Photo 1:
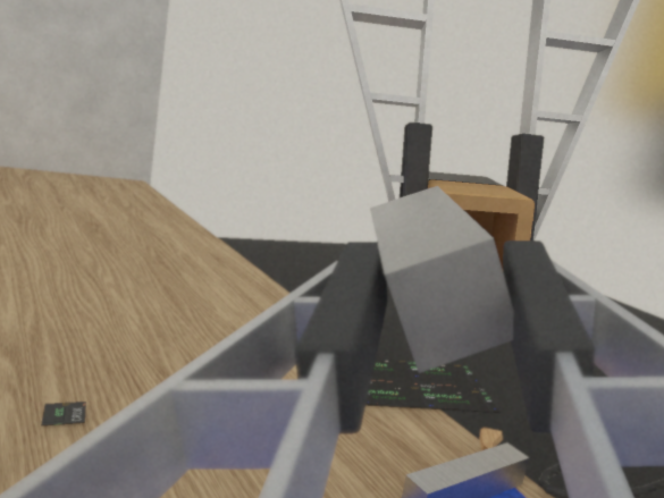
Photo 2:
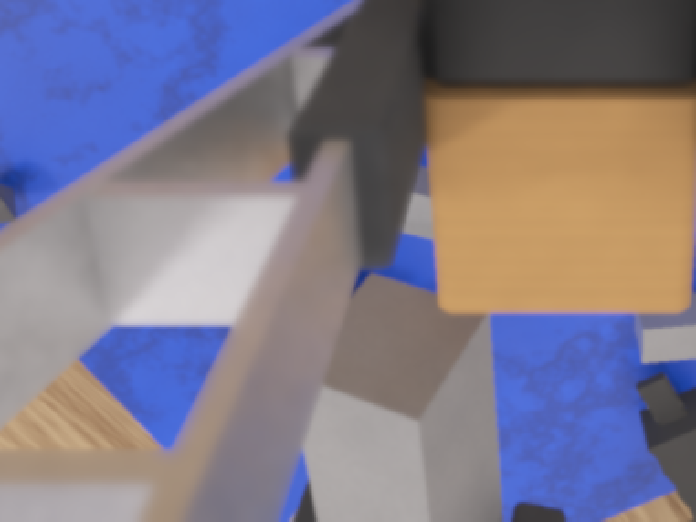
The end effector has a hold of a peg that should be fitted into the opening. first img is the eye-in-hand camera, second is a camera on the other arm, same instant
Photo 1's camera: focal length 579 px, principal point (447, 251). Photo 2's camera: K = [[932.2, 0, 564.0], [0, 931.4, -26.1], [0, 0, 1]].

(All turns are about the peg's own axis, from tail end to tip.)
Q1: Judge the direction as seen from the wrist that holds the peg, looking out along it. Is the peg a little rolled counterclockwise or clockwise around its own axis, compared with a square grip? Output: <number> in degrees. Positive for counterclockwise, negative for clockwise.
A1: 16
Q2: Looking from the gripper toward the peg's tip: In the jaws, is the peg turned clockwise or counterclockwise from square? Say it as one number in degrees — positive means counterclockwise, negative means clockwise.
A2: 16
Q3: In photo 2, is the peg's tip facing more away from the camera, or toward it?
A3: Toward
